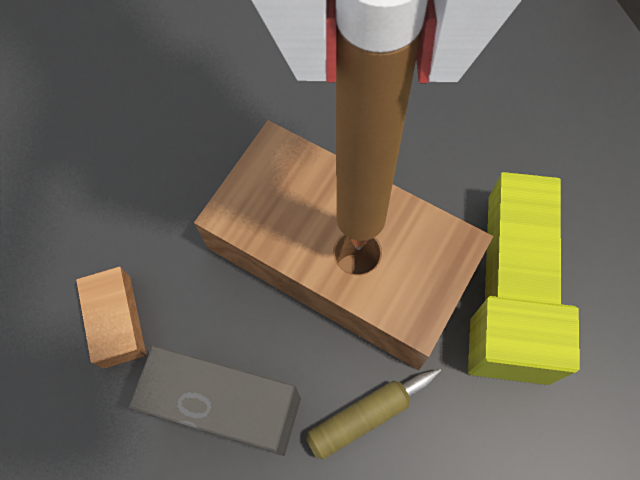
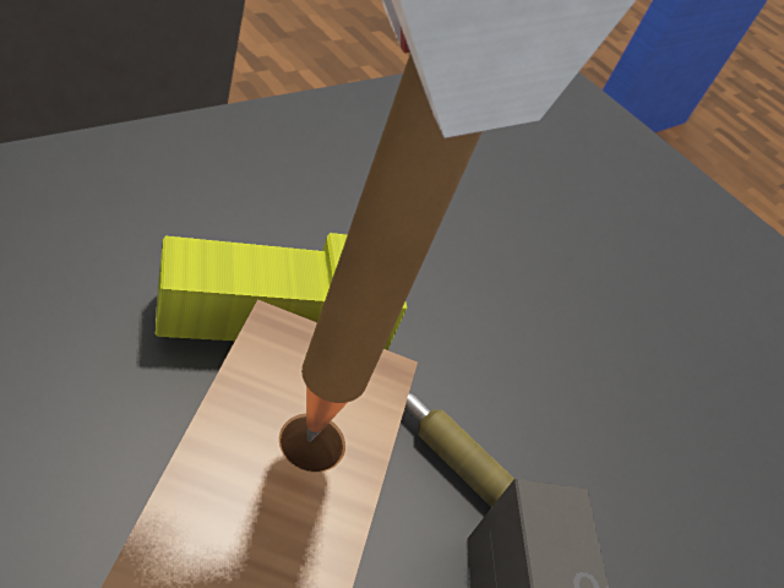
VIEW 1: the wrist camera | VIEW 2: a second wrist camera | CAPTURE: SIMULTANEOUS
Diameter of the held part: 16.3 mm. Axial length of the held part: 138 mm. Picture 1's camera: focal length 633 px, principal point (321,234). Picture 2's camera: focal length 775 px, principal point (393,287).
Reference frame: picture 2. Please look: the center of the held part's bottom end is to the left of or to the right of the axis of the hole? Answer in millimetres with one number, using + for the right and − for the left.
-1.1
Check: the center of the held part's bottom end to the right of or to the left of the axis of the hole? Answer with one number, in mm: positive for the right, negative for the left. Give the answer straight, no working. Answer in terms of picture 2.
-1.1
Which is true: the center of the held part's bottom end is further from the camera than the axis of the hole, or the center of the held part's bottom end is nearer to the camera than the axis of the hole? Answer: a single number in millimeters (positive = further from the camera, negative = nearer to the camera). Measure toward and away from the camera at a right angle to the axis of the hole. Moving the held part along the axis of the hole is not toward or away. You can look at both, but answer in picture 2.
-0.4
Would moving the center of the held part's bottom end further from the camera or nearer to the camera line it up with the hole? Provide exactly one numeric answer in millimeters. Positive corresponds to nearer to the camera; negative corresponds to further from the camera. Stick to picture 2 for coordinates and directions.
-0.4
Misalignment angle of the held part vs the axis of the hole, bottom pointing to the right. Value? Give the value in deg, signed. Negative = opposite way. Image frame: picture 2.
0
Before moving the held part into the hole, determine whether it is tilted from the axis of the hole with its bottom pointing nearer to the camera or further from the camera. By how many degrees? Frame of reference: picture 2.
0 degrees
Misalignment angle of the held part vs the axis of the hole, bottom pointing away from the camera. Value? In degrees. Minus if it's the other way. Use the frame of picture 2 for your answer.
0
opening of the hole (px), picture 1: (357,252)
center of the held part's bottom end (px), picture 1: (358,247)
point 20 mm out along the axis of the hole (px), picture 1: (359,232)
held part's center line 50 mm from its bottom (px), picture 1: (363,189)
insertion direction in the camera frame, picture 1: [0.02, 0.37, 0.93]
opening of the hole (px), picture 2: (312,442)
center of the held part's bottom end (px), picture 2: (309,438)
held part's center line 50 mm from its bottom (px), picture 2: (357,318)
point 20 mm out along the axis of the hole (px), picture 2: (329,399)
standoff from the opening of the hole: 1.4 mm
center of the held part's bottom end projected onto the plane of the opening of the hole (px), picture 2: (308,441)
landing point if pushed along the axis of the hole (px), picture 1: (358,249)
